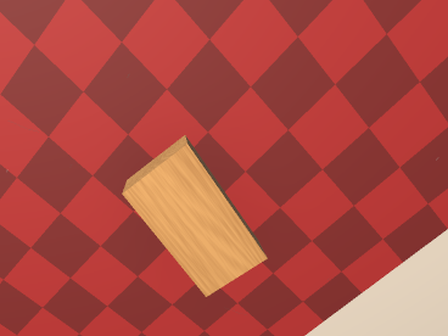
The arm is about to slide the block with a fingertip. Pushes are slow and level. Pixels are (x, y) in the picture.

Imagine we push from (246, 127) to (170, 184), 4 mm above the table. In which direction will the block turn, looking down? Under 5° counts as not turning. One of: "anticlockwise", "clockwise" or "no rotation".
anticlockwise
